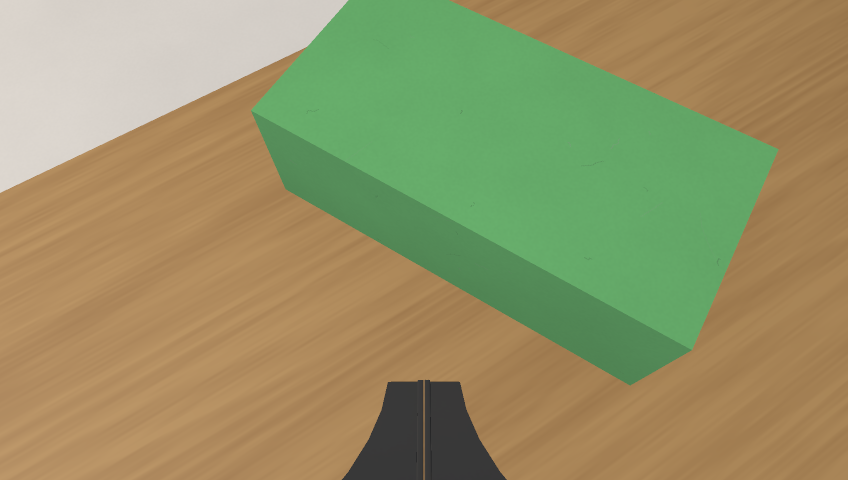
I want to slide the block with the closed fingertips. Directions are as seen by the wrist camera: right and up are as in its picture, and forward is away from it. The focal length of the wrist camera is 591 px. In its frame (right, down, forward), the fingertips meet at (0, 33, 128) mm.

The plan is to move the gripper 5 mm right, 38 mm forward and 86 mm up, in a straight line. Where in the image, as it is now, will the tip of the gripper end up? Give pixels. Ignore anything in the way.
(442, 50)

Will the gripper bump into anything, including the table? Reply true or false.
true

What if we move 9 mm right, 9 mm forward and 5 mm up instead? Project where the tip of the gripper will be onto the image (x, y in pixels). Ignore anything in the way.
(461, 358)
